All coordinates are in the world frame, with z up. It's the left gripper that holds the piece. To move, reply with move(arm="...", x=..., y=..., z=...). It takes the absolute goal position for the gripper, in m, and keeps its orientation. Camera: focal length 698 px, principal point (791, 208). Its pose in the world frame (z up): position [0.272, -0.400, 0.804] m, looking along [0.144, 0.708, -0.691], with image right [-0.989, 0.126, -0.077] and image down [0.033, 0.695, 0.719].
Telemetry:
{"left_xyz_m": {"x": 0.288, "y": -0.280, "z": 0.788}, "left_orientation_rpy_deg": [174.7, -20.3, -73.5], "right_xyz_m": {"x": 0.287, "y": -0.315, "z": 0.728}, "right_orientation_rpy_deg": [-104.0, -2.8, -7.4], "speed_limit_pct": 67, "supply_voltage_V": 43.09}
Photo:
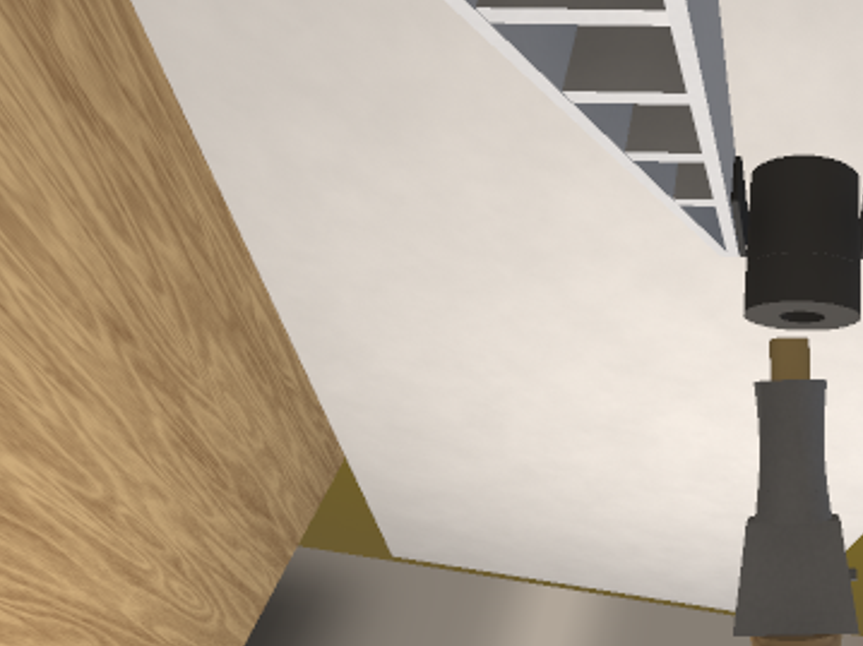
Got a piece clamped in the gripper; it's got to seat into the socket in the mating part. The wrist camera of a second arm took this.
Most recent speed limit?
67%
